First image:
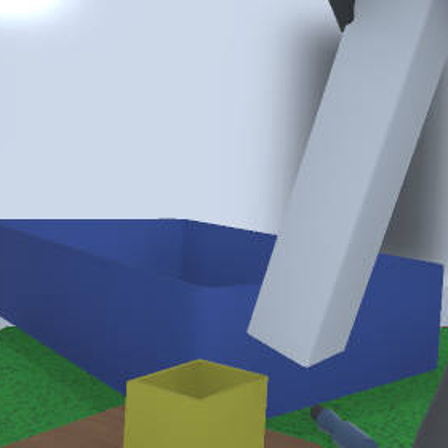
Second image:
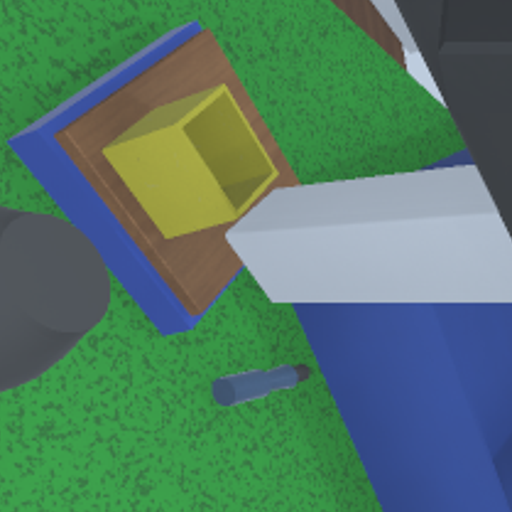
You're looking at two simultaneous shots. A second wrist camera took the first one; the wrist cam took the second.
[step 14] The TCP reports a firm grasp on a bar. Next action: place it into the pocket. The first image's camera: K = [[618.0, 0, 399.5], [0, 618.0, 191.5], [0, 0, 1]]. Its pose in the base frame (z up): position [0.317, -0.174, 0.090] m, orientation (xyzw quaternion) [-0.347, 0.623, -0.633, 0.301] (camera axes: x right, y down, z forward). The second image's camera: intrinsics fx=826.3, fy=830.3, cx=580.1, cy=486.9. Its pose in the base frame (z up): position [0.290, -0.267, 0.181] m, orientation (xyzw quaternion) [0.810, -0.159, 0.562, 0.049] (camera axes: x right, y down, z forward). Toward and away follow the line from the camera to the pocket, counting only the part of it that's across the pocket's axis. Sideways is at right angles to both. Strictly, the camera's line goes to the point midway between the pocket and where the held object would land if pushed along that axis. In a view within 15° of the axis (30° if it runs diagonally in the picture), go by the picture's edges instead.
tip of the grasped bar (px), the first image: (297, 340)
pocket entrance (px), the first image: (199, 378)
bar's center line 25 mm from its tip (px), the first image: (326, 254)
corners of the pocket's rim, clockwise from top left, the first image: (135, 380), (199, 360), (260, 376), (200, 399)
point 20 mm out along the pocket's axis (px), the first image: (204, 298)
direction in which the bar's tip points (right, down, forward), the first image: [-0.33, 0.93, 0.15]
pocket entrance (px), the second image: (230, 151)
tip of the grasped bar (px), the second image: (276, 246)
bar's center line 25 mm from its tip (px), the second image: (345, 242)
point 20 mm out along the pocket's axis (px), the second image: (296, 129)
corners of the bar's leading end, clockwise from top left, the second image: (223, 235), (277, 186), (323, 256), (274, 305)
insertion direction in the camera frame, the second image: [-0.93, 0.10, 0.36]
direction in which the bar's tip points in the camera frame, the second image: [-0.83, -0.12, 0.54]
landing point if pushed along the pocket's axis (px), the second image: (250, 253)
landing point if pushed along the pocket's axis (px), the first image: (295, 370)

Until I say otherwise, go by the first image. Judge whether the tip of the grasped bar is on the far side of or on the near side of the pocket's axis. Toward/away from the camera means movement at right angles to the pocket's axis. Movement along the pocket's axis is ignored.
far side

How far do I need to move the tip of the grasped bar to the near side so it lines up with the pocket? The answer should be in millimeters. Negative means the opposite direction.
6

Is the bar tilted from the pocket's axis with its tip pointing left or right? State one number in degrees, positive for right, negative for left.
-13

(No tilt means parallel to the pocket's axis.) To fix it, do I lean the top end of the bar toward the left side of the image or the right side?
Left side

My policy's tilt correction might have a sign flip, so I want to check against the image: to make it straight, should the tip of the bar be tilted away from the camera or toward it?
The tip should be tilted toward the camera.

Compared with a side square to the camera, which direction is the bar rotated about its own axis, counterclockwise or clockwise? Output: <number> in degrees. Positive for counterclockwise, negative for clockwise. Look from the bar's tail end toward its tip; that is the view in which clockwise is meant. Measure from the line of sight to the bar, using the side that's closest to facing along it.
-28
